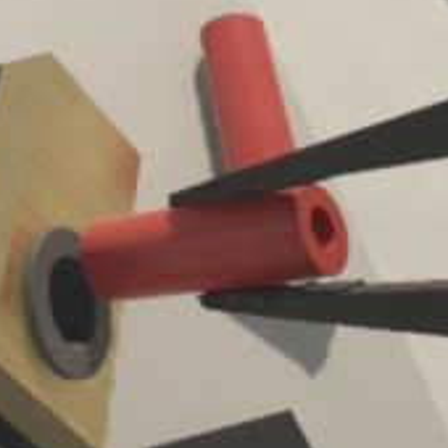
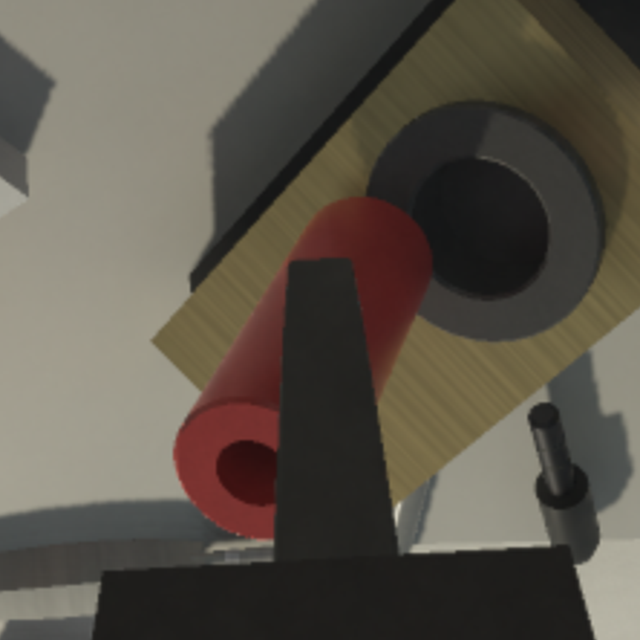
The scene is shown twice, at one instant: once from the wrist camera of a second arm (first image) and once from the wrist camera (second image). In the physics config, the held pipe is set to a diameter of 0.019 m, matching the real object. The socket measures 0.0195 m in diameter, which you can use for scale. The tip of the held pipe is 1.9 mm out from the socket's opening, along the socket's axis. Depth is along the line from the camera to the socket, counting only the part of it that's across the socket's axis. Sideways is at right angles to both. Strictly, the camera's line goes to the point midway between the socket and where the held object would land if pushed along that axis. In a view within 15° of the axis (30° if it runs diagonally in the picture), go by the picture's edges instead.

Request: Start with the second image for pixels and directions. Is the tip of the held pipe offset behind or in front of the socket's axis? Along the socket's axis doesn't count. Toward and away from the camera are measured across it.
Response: Behind
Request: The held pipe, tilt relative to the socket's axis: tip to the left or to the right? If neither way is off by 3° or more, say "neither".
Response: Left
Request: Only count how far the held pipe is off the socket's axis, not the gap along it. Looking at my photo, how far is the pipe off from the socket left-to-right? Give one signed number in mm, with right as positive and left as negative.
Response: -8.2 mm
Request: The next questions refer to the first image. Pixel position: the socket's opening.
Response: x=73, y=301
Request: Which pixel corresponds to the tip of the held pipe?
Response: x=107, y=260
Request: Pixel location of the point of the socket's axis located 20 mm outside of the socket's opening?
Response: x=156, y=293
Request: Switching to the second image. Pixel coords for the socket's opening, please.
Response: x=478, y=229
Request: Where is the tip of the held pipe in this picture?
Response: x=365, y=260
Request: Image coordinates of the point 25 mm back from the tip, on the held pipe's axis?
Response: x=319, y=347
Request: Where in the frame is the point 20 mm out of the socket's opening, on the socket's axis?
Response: x=425, y=287
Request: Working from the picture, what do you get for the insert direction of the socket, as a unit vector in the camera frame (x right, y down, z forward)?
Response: [0.40, -0.47, 0.79]
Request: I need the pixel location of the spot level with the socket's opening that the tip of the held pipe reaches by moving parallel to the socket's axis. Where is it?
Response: x=371, y=255
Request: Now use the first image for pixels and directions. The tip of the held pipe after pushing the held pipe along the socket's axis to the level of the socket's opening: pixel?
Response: x=100, y=261
